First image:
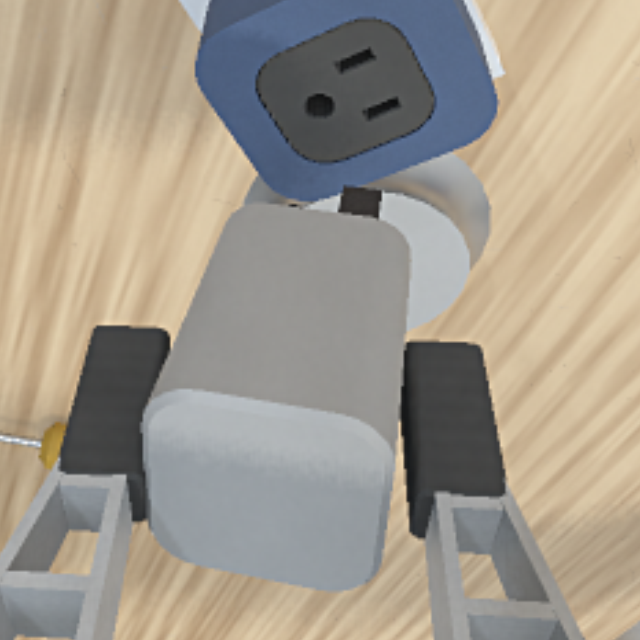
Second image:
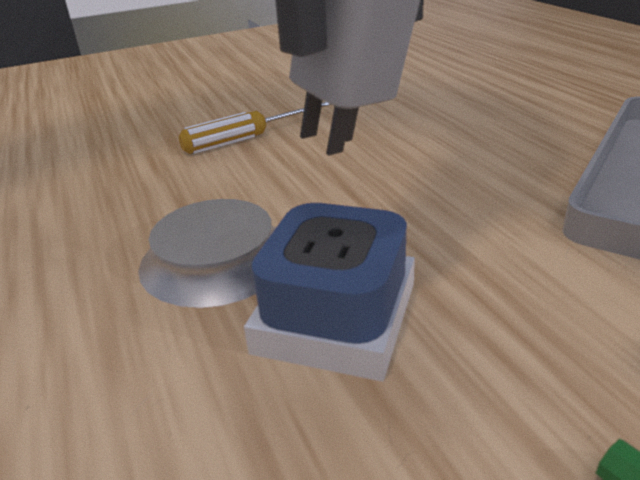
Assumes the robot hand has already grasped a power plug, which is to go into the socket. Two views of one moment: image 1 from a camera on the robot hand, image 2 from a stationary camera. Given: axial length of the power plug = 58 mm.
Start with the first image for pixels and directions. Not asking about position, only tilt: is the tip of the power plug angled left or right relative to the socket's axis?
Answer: right
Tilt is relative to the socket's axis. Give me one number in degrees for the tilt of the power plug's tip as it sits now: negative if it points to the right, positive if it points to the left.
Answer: -7.5°
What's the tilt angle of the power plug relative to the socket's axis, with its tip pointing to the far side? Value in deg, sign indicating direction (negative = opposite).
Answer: 9.9
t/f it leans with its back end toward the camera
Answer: true
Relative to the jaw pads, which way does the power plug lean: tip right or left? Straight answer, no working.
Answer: right
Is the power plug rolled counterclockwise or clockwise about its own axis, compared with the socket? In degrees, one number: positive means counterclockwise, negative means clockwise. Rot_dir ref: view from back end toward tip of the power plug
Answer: -29.8
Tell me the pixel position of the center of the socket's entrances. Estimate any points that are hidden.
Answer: (345, 95)
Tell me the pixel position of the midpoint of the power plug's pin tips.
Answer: (329, 219)
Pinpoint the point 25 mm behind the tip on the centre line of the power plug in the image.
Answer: (306, 313)
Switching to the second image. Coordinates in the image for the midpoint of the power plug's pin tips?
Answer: (332, 142)
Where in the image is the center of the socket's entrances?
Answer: (330, 241)
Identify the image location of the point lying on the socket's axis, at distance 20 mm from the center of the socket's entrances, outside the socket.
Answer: (327, 192)
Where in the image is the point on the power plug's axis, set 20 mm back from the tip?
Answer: (343, 83)
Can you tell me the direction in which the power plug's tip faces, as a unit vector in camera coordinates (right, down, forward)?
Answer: [-0.16, 0.81, 0.56]
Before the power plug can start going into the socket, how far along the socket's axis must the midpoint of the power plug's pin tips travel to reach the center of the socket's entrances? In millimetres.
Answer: 36.8 mm
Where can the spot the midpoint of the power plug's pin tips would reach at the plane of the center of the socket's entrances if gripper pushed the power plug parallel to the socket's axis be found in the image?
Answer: (337, 236)
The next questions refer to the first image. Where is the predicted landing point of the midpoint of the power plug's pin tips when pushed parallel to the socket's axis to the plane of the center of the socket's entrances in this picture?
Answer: (327, 96)
